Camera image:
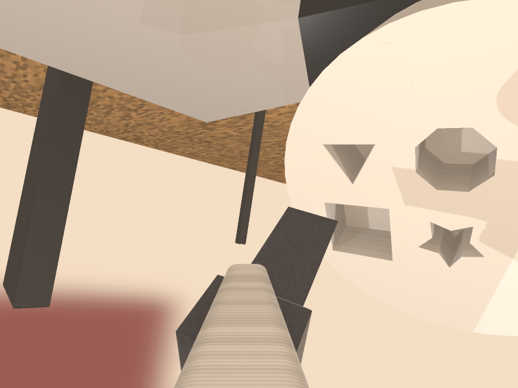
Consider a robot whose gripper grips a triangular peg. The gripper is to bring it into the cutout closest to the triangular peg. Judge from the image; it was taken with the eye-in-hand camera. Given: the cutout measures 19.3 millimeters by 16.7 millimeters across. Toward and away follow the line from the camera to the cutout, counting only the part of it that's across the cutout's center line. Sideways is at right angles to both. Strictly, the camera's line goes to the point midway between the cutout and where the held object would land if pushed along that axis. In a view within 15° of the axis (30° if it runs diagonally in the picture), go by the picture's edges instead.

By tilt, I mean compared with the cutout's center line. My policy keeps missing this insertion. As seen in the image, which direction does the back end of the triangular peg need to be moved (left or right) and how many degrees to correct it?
Left, 4 degrees
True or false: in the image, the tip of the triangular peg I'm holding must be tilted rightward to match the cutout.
True
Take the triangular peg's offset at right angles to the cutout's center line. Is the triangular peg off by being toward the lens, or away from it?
Away from the lens, 4 mm.
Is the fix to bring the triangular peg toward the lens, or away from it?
Toward the lens, 4 mm.
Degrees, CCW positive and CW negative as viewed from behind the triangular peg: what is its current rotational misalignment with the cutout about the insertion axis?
-17°
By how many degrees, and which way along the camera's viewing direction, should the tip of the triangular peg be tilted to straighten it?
7° toward the camera
